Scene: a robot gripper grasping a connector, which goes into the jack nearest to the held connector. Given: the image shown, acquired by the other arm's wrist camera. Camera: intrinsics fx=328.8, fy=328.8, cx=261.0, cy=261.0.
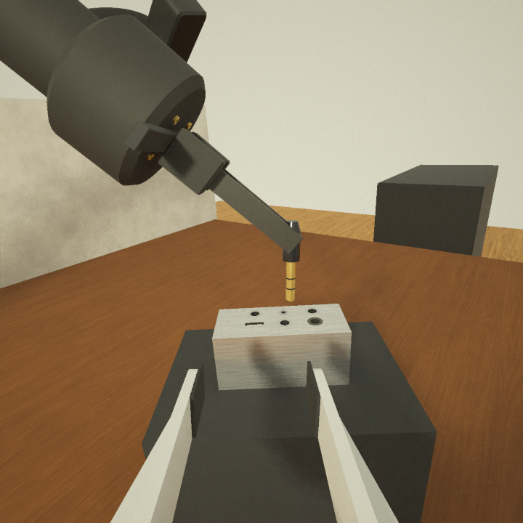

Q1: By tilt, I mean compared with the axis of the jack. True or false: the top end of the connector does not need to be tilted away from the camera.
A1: True
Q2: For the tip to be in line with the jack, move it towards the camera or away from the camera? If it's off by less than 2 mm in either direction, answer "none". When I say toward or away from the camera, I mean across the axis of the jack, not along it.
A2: none
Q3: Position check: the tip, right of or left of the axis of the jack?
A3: right
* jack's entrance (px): [284, 322]
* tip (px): [290, 300]
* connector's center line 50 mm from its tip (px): [291, 231]
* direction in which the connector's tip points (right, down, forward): [0.00, 0.95, 0.30]
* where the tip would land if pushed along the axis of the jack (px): [290, 323]
